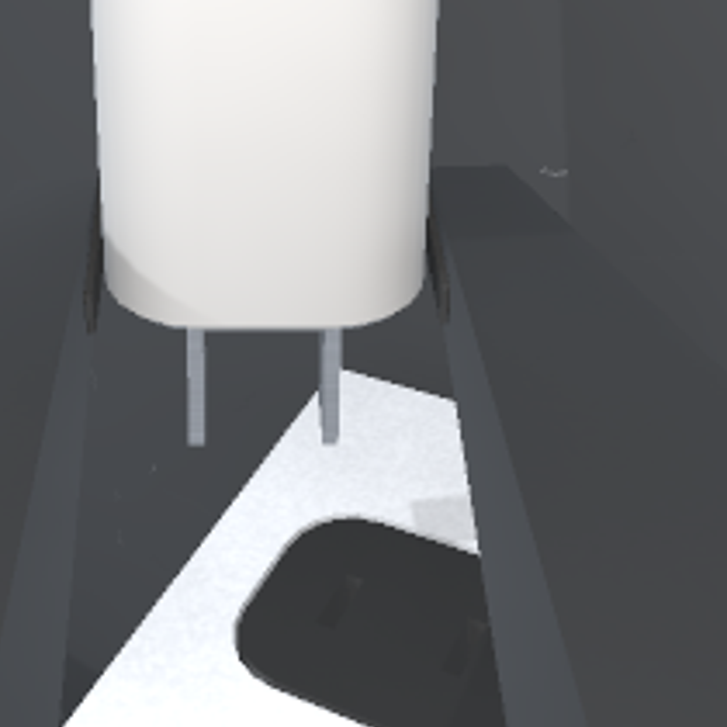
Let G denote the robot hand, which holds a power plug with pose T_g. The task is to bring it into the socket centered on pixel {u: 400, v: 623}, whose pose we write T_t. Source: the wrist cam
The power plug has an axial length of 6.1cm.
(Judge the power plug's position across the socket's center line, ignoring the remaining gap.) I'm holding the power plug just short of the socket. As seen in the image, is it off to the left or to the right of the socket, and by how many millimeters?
To the left, 11.7 mm
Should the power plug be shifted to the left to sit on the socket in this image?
No
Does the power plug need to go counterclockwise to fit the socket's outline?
No
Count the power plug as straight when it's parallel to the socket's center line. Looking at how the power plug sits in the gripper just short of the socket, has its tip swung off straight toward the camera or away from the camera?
Its tip has swung 2° toward the camera.
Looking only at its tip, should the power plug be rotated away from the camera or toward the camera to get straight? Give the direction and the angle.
Away from the camera, 2°
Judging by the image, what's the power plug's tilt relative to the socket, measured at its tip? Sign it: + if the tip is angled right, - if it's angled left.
-4°
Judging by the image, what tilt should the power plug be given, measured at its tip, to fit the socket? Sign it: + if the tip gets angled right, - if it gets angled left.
4°
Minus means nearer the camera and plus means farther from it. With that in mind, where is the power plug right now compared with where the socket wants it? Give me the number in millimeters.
+11.5 mm
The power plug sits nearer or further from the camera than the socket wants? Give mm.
Further, 11.5 mm.
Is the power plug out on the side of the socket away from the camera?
Yes
